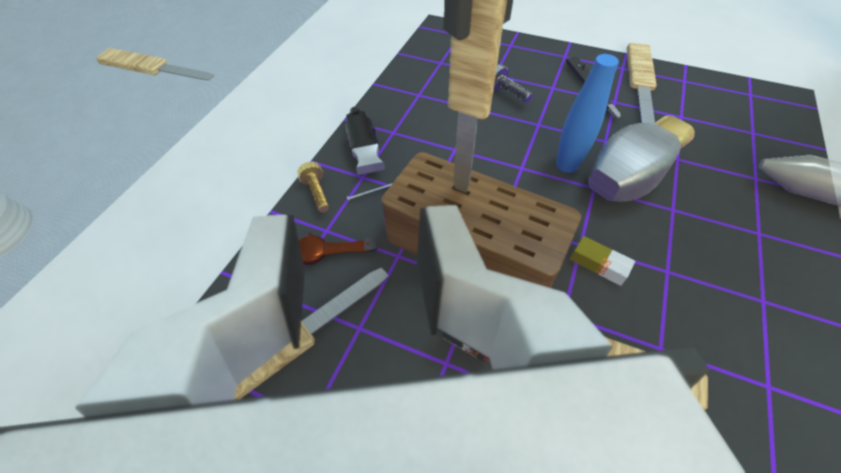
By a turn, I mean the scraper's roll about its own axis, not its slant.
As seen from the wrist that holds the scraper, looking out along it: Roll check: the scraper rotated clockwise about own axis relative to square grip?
no
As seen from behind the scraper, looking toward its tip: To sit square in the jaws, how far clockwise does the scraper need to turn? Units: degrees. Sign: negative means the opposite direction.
28
